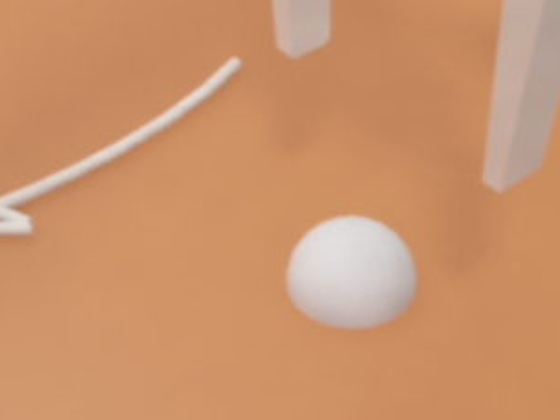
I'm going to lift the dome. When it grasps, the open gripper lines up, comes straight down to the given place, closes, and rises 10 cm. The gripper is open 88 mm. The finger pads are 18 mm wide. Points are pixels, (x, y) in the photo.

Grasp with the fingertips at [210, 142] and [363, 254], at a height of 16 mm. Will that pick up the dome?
No
